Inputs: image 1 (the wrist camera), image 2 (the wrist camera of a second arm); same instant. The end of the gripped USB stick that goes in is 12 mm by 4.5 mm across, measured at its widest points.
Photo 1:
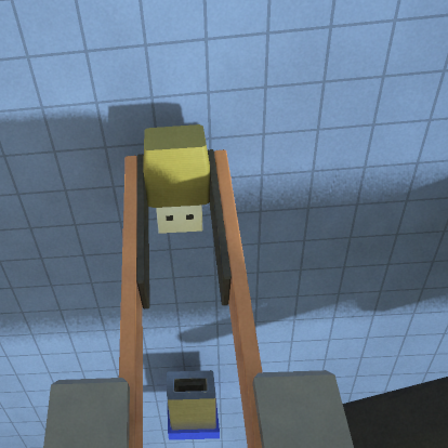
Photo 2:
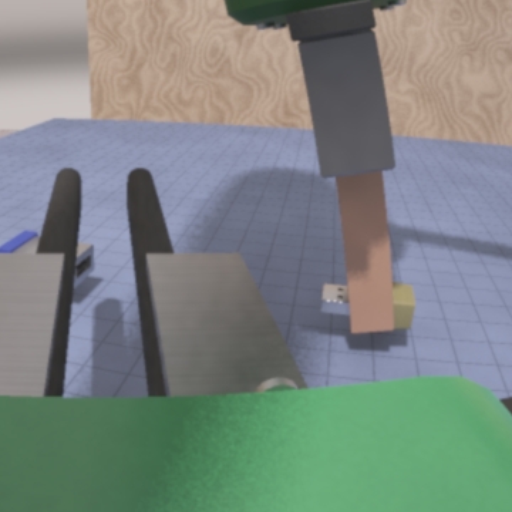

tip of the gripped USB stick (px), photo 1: [180, 226]
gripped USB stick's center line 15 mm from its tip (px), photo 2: [367, 302]
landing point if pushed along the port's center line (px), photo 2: [83, 265]
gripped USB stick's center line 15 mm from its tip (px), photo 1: [177, 184]
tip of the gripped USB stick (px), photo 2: [322, 297]
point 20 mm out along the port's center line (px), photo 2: [135, 273]
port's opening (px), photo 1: [190, 384]
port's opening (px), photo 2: [83, 266]
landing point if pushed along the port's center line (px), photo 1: [190, 385]
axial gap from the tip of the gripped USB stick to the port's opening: 84.7 mm
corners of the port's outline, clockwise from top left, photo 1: [174, 379], [206, 377], [207, 390], [174, 391]
